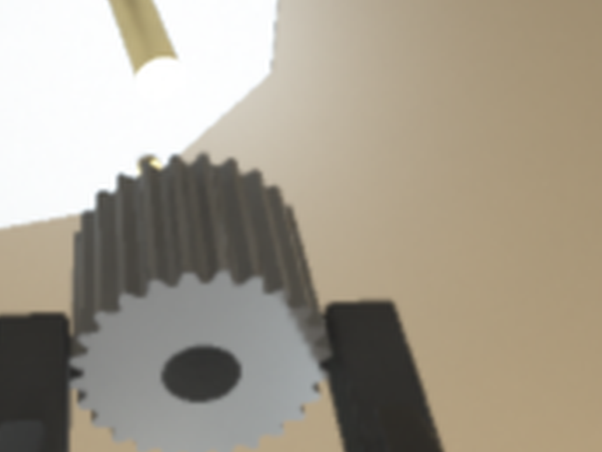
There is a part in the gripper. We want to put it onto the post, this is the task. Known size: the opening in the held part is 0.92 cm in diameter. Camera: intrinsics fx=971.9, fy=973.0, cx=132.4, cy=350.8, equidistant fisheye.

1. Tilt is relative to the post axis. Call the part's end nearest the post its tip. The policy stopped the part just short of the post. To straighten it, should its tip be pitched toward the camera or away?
Its tip should be pitched toward the camera.
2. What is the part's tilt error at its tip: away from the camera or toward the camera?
The tip is off by 15° away from the camera.
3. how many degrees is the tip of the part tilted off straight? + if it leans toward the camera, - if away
-15°
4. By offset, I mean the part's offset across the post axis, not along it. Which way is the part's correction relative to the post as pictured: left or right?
Right
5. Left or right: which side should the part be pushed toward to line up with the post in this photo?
right
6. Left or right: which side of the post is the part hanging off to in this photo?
left
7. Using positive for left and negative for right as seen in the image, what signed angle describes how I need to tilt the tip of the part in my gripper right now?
7°
